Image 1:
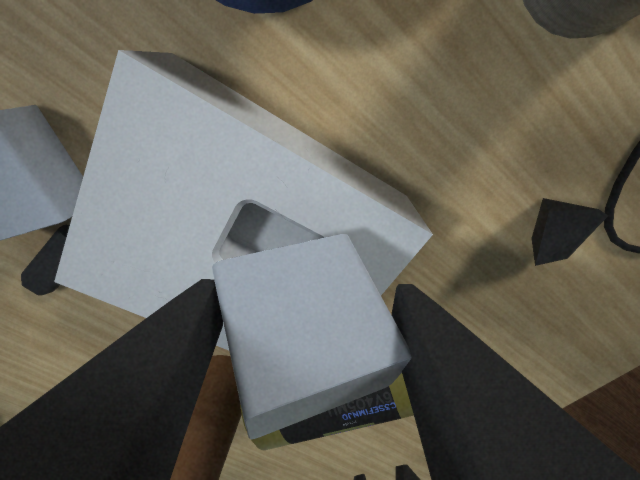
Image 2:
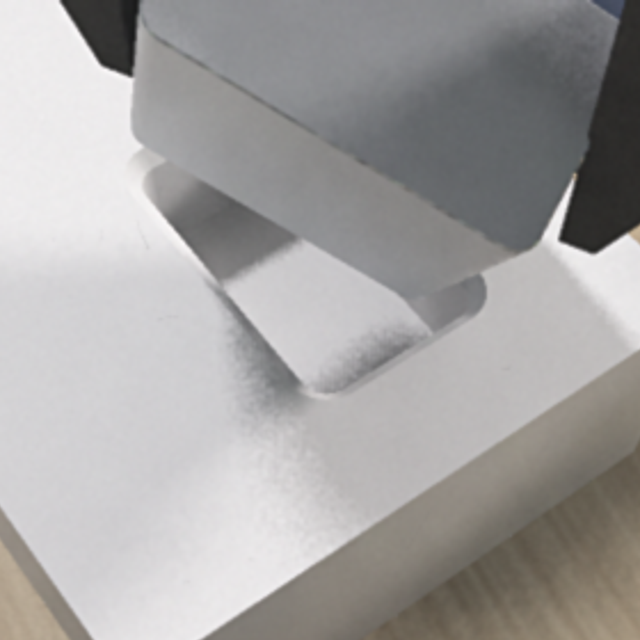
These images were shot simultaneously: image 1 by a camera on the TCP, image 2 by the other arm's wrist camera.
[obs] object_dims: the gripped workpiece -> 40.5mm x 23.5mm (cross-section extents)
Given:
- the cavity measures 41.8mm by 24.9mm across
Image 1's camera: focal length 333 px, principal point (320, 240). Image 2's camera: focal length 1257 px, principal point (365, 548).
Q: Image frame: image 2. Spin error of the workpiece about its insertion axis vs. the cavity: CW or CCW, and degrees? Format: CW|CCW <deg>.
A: CCW 29
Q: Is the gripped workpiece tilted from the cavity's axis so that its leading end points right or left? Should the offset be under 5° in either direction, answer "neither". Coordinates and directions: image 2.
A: Left
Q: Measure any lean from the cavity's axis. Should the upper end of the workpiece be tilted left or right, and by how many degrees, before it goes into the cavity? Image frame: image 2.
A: Left, 9 degrees
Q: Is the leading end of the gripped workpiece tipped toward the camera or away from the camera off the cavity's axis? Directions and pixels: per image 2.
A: Away
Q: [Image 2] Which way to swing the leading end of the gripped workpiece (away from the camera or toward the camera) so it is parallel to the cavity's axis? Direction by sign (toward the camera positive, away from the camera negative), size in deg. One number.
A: 30
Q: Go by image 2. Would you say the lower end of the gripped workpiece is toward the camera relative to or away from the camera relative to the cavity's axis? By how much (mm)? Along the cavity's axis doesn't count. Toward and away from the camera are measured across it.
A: 4 mm away
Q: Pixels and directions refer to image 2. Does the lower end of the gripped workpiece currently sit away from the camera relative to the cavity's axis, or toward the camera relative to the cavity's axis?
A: Away
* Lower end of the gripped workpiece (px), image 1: (283, 269)
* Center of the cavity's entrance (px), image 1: (284, 259)
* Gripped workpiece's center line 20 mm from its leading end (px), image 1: (304, 327)
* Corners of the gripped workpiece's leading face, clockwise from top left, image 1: (210, 261), (349, 231), (337, 275), (220, 305)
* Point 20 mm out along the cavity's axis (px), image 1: (279, 294)
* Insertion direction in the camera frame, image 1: [-0.01, -0.47, 0.88]
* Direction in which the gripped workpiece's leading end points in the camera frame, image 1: [-0.35, -0.74, 0.57]
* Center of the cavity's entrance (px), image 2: (302, 230)
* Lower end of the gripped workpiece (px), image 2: (321, 136)
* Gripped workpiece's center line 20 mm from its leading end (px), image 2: (355, 90)
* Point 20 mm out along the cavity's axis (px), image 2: (301, 115)
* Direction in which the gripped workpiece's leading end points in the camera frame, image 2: [-0.20, -0.08, 0.98]
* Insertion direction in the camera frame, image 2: [-0.04, 0.42, 0.91]
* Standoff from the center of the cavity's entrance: 13 mm
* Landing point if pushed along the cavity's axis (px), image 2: (321, 209)
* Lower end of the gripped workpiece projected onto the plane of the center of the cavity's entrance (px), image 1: (286, 248)
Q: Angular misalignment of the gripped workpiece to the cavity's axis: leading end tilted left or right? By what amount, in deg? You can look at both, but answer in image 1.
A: 24° left
